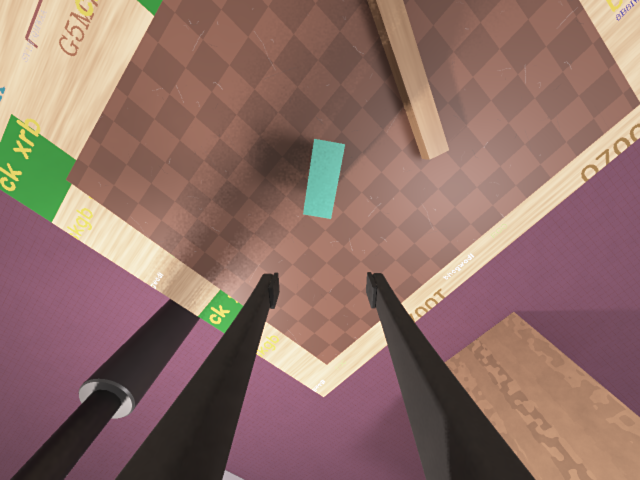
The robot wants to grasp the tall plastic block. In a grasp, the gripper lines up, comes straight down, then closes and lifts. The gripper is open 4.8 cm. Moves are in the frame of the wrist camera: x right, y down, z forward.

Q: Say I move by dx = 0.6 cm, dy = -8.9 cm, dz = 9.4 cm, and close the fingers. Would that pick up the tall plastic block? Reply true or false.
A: true

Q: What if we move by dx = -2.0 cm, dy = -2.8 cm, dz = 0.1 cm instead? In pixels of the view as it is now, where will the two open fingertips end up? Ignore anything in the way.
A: [243, 230] and [329, 230]

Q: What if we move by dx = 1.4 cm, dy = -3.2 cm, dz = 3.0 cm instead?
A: [307, 227] and [378, 227]

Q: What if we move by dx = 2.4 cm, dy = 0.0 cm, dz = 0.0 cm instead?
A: [323, 282] and [410, 281]

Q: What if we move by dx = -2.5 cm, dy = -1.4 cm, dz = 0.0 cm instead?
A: [234, 256] and [321, 255]
